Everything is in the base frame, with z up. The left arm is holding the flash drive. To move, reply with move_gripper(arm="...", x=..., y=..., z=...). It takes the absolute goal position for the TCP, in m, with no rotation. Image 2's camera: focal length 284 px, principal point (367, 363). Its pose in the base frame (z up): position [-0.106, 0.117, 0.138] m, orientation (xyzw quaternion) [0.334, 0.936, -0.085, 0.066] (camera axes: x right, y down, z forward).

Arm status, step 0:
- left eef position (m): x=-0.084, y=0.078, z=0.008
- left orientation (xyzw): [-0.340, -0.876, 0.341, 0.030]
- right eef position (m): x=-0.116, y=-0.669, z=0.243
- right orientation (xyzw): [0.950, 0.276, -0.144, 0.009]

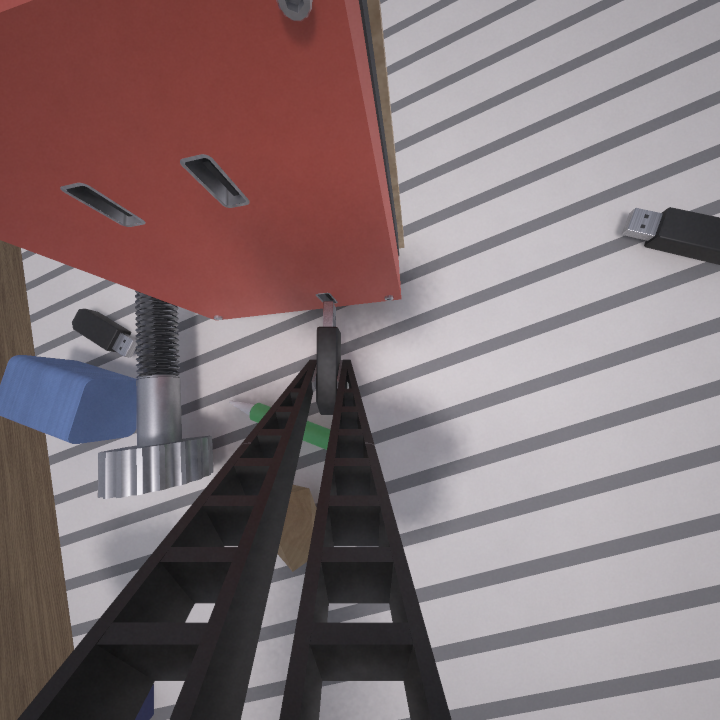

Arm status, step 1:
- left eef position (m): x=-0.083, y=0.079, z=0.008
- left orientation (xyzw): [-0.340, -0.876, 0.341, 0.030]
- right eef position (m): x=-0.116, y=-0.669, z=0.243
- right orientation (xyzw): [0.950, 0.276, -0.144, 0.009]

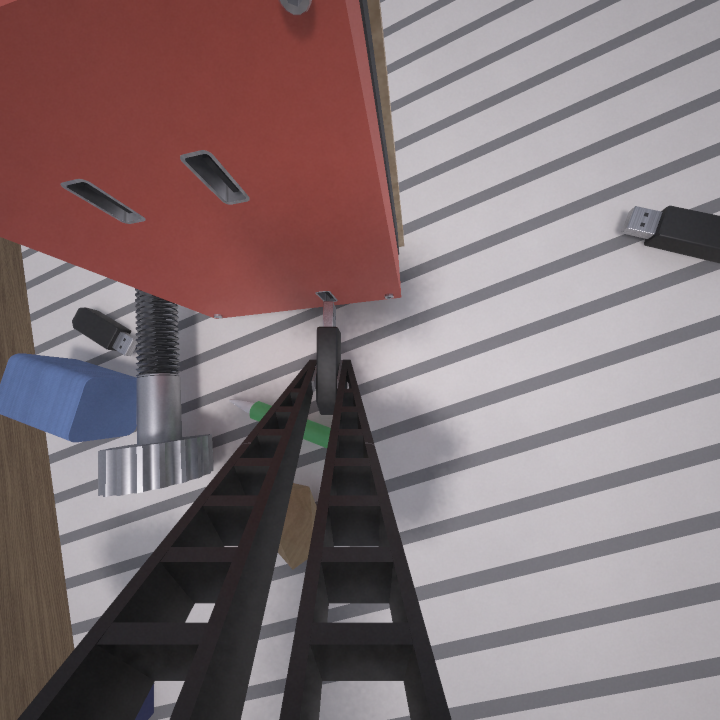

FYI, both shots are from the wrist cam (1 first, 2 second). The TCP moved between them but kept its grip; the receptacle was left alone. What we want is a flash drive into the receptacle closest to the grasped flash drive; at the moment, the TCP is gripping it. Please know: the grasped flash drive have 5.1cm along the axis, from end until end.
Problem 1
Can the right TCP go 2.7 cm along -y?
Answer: move_gripper(arm="right", x=-0.116, y=-0.696, z=0.243)
